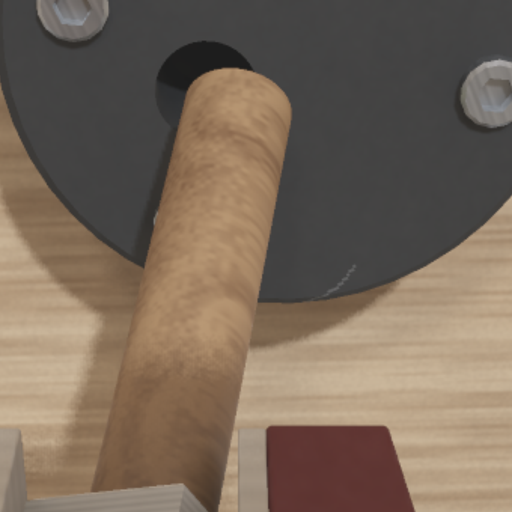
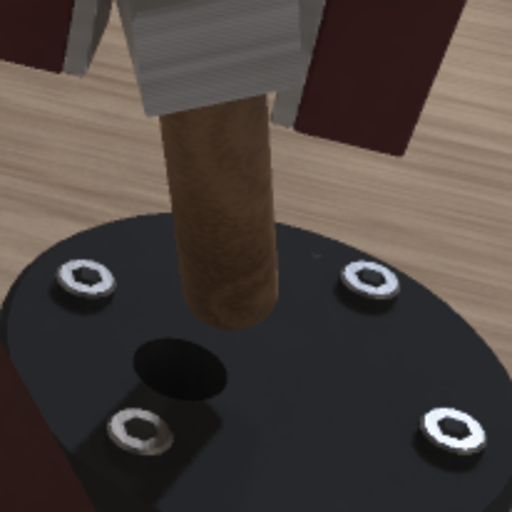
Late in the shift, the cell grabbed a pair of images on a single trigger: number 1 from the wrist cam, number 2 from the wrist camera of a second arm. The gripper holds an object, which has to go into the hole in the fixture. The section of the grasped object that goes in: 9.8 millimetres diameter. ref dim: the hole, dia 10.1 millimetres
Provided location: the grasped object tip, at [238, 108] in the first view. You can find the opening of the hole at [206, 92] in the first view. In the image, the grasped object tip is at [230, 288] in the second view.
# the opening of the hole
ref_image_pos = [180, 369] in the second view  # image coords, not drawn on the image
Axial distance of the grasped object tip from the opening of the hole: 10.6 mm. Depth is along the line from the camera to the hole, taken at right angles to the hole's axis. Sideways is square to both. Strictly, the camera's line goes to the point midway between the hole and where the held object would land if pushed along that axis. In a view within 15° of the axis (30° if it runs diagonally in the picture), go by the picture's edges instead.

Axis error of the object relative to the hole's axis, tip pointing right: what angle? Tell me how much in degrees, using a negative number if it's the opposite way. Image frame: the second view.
+9
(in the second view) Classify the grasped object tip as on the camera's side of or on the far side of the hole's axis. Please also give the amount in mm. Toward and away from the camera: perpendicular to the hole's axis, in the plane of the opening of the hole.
Far side, 2.1 mm
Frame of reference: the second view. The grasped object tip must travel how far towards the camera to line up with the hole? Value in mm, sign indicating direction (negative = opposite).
+2.1
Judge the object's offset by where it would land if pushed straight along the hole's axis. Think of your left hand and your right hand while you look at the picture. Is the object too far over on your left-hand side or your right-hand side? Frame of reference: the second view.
It's too far over on the right-hand side.
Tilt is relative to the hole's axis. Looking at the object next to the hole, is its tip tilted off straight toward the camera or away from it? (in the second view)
Its tip is tilted off away from the camera.
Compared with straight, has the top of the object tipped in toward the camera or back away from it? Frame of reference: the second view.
It has tipped 26 degrees in toward the camera.
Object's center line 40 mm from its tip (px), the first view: [157, 487]
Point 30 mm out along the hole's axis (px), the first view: [200, 218]
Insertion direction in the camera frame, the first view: [0.00, -0.53, 0.84]
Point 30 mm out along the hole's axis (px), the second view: [234, 141]
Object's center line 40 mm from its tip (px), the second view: [208, 70]
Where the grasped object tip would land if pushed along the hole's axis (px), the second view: [211, 364]
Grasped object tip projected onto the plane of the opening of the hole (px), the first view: [238, 70]
